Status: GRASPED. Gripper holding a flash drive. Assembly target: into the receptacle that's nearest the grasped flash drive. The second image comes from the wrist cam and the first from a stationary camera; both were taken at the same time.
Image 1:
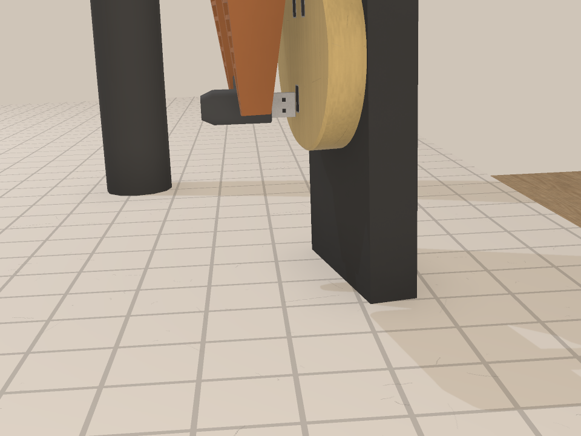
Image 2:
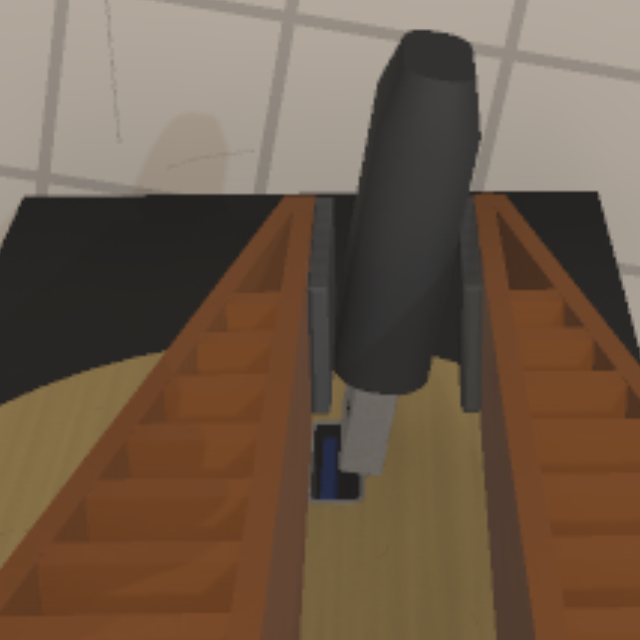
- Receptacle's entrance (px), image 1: [297, 98]
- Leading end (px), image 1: [295, 104]
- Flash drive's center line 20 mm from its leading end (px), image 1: [254, 105]
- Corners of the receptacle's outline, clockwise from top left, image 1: [295, 85], [298, 86], [299, 112], [296, 111]
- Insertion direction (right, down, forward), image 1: [0.97, -0.10, 0.24]
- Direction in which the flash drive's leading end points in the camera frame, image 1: [1.00, -0.05, 0.07]
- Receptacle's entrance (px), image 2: [336, 460]
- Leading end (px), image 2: [360, 439]
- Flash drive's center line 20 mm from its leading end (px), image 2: [392, 284]
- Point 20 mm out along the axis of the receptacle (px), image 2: [332, 301]
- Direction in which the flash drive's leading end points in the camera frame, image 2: [-0.18, 0.91, 0.39]
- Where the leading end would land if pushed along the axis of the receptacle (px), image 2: [361, 443]
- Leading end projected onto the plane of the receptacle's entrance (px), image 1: [296, 104]

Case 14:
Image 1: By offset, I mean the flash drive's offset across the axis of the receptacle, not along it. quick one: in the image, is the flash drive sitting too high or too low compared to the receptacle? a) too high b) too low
b

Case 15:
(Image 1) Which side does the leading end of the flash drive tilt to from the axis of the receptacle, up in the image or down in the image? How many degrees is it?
1° down

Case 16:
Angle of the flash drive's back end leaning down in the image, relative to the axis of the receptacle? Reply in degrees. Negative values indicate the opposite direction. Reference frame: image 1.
-1

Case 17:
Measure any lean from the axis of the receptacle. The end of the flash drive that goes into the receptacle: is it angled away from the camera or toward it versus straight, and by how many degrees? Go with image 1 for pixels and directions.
Toward the camera, 10°

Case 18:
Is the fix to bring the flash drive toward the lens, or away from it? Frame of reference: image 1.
Toward the lens, 2.8 mm.

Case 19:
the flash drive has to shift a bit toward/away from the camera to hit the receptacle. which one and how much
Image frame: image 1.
toward, 2.8 mm
